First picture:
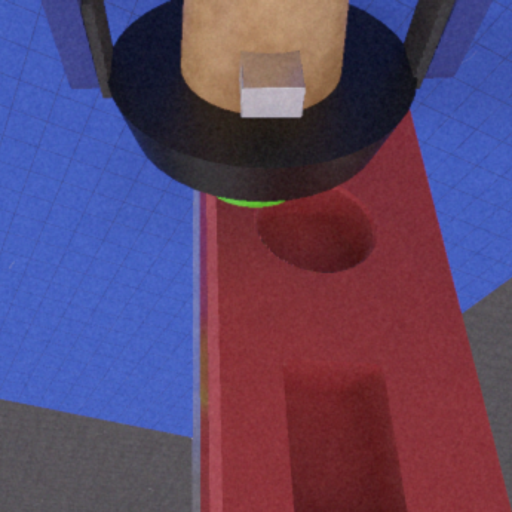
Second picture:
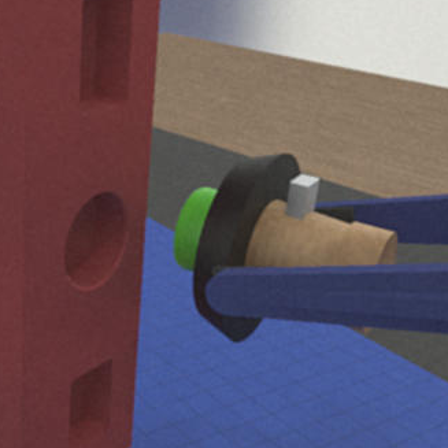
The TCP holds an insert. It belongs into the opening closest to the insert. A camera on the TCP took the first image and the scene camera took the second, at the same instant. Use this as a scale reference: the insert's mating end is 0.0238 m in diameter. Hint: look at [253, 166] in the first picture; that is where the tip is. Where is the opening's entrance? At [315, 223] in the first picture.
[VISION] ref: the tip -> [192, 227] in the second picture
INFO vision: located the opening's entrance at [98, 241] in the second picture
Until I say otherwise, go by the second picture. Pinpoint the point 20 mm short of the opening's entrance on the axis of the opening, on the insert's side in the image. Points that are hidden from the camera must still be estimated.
[156, 261]

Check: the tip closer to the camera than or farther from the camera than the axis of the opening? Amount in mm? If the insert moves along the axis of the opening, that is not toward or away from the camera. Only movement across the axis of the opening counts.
farther, 14 mm

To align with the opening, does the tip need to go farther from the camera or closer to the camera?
closer

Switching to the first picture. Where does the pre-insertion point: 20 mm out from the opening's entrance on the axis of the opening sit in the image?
[340, 155]

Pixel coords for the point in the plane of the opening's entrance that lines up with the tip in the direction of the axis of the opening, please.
[238, 233]

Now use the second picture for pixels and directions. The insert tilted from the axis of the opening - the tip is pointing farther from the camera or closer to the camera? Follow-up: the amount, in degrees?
closer, 7°

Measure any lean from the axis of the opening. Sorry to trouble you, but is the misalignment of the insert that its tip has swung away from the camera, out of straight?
No

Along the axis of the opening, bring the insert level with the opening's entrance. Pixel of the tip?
[137, 211]

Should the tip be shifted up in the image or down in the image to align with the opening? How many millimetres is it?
down, 12 mm

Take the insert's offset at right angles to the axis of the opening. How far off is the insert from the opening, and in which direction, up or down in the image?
12 mm up

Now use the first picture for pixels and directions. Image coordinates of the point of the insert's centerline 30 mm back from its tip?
[264, 19]
